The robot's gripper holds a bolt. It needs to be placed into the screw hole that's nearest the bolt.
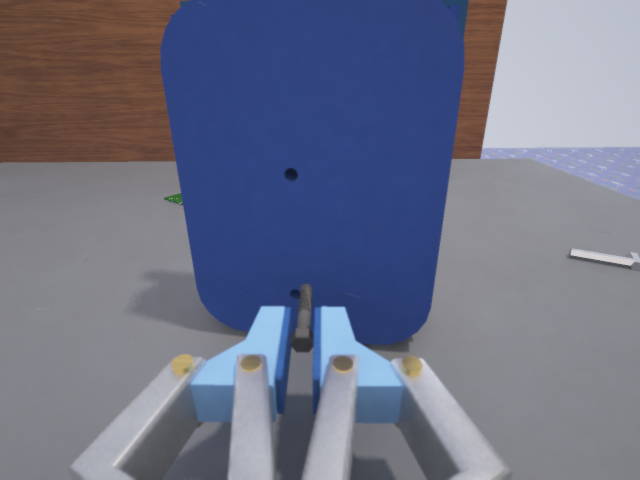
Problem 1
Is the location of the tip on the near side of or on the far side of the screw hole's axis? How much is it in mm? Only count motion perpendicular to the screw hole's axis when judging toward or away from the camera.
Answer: near side, 9.3 mm
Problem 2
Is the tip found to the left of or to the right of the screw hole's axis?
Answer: right
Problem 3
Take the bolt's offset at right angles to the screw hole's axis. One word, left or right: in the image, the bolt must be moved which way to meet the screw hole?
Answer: left
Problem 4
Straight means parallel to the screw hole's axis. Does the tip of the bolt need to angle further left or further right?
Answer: Further right
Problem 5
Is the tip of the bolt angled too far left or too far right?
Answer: Too far left
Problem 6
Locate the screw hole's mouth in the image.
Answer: [295, 294]
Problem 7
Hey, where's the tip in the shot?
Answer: [306, 288]
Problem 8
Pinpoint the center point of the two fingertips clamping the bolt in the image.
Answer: [303, 323]
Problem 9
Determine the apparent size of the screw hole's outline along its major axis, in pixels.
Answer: 12 px
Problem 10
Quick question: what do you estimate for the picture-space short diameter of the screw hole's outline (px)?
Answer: 10 px
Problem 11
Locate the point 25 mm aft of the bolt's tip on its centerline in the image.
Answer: [302, 340]
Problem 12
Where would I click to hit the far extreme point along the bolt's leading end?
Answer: [304, 293]
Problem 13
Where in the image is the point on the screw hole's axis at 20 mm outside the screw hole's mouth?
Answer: [281, 328]
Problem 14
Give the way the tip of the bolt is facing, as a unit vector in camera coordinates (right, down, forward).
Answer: [0.01, -0.46, 0.89]
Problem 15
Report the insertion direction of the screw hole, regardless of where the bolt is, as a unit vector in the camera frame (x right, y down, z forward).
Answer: [0.16, -0.40, 0.90]
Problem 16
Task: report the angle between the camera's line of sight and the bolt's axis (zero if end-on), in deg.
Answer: 35 degrees
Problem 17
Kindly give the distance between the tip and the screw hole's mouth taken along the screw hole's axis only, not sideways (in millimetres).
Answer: 7.7 mm
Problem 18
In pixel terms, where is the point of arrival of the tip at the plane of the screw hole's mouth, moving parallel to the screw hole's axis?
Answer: [310, 277]
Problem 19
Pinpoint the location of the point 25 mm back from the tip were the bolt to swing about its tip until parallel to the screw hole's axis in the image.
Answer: [289, 335]
